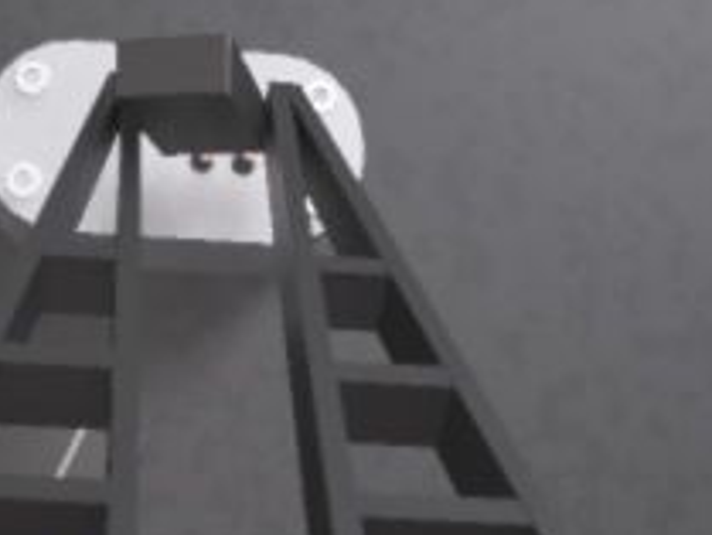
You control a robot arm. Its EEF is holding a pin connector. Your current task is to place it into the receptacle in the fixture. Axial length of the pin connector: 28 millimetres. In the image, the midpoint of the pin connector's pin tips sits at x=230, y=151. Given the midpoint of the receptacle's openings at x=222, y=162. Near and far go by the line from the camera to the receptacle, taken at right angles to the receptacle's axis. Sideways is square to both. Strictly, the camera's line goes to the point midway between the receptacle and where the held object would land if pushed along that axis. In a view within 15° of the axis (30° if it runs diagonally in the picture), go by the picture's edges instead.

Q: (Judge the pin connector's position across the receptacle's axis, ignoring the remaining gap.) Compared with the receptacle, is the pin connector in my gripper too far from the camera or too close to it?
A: It's too close to the camera.
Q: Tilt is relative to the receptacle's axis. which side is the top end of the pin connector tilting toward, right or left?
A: left
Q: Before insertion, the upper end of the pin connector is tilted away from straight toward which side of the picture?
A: Left
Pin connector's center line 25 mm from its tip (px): x=179, y=78
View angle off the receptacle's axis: 17°
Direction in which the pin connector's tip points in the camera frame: [0.25, 0.33, 0.91]
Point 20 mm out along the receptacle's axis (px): x=244, y=113
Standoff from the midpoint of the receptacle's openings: 8 mm
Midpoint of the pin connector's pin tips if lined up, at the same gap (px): x=230, y=143
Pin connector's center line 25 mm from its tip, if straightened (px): x=262, y=80
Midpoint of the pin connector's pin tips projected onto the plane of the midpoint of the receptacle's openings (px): x=221, y=170
